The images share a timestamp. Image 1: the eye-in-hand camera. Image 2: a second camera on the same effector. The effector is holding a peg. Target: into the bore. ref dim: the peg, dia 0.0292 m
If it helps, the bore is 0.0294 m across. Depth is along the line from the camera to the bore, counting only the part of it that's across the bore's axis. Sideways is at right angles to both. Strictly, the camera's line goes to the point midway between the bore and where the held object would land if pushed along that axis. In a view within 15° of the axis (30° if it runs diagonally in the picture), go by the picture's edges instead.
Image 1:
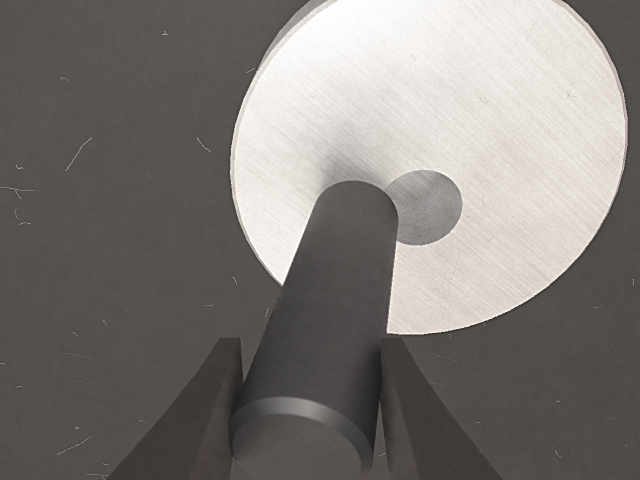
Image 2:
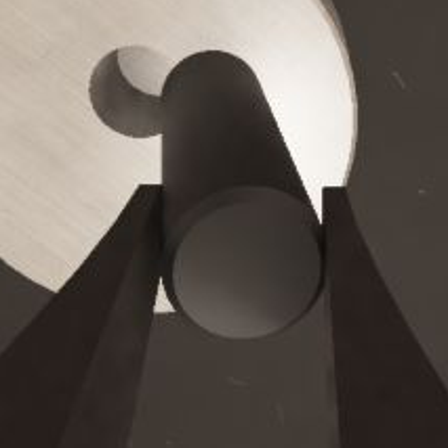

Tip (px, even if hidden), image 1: [355, 216]
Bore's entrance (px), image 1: [419, 209]
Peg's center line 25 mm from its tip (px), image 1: [345, 257]
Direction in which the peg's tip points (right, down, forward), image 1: [0.17, -0.52, 0.84]
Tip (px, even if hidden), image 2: [211, 96]
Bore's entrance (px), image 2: [137, 92]
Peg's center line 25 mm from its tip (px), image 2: [217, 126]
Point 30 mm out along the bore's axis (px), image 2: [114, 131]
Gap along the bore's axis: 4.9 mm
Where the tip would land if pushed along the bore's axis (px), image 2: [213, 91]
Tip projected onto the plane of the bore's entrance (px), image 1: [354, 210]
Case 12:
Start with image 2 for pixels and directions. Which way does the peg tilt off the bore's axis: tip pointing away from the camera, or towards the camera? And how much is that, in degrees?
6.3° away
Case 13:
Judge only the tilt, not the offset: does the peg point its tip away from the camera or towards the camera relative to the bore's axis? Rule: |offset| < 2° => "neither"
Away
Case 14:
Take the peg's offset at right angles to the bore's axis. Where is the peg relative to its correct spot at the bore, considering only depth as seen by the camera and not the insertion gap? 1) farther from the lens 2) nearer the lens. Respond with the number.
2
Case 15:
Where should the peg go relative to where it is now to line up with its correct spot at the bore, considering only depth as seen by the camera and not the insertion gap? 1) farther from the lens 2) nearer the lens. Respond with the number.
1
